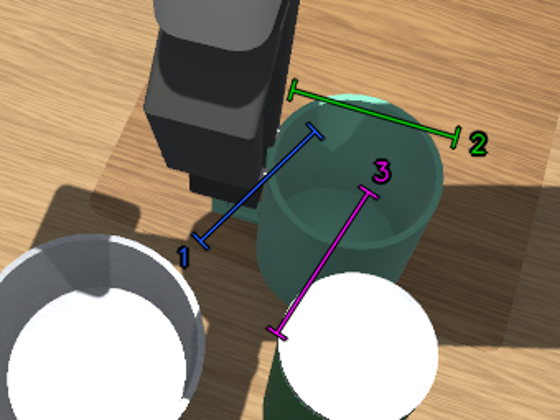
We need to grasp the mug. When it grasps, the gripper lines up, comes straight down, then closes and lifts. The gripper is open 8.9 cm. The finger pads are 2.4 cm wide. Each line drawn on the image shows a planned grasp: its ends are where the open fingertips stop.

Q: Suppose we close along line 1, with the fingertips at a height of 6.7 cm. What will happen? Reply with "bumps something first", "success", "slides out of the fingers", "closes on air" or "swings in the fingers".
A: bumps something first
